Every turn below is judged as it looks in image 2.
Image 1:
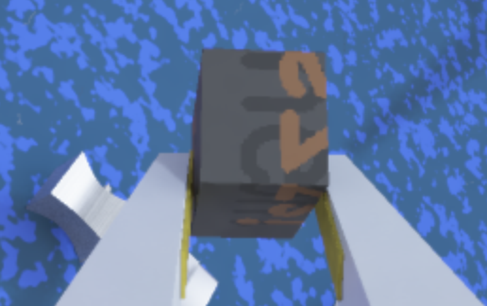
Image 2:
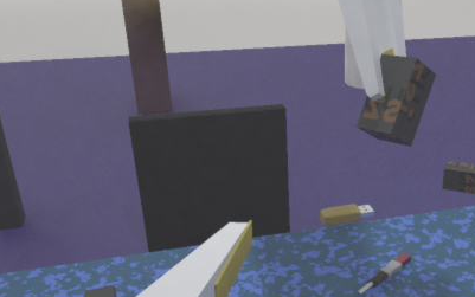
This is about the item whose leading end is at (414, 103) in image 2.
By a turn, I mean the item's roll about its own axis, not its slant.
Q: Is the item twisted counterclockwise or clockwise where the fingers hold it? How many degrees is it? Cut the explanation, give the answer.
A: 4 degrees counterclockwise

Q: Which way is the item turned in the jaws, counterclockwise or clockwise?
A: counterclockwise
